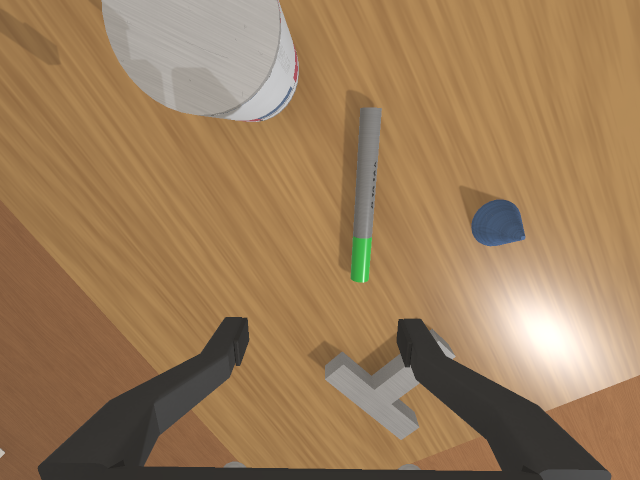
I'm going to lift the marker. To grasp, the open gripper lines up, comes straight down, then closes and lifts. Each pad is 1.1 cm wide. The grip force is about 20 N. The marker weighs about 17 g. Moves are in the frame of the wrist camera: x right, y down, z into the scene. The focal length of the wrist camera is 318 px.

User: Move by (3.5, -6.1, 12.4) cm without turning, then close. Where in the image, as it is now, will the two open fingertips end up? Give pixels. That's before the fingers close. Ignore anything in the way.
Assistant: (326, 209) and (402, 210)

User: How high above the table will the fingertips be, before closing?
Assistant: 1.6 cm

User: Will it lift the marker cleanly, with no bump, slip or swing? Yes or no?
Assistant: No
